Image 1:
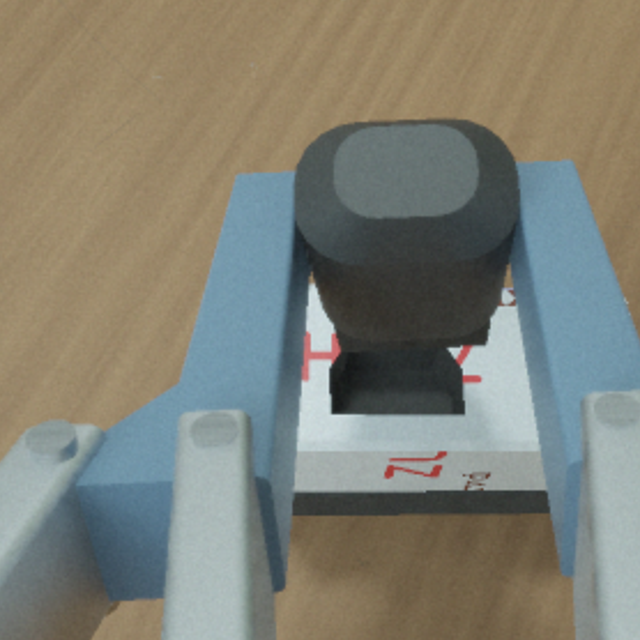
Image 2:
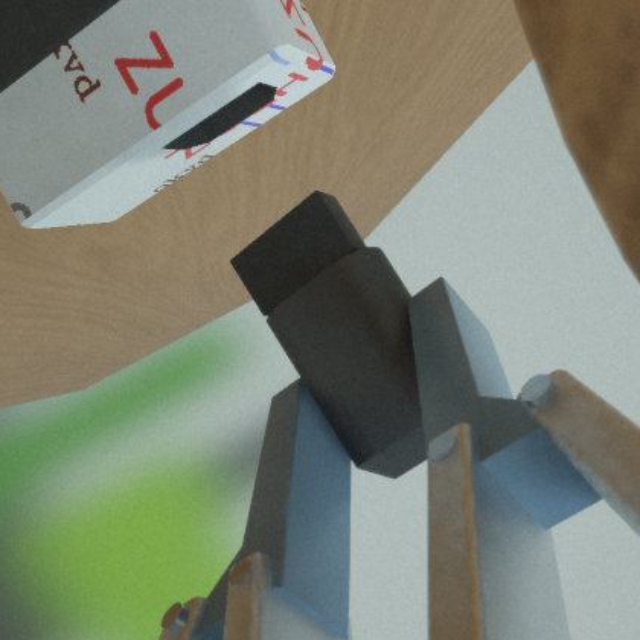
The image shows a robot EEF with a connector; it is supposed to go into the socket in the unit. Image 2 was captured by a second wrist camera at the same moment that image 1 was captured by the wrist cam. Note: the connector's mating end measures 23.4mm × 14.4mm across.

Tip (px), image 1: [411, 306]
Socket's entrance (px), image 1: [396, 375]
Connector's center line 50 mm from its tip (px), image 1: [406, 187]
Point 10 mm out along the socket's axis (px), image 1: [402, 352]
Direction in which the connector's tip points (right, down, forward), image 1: [-0.02, 0.32, 0.95]
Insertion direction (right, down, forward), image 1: [-0.14, 0.49, 0.86]
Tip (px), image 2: [288, 229]
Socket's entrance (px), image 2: [225, 119]
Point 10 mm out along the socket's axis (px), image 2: [250, 165]
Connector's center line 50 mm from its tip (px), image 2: [417, 435]
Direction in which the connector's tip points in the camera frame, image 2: [-0.53, -0.84, 0.07]
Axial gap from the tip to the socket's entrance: 24.3 mm
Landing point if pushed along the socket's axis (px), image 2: [228, 119]
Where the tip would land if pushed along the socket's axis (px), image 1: [396, 369]

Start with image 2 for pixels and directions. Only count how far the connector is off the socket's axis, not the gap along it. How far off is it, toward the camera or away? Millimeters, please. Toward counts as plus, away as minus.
-1.3 mm

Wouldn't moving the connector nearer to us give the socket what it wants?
Yes

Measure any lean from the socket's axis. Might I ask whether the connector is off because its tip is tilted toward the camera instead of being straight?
No
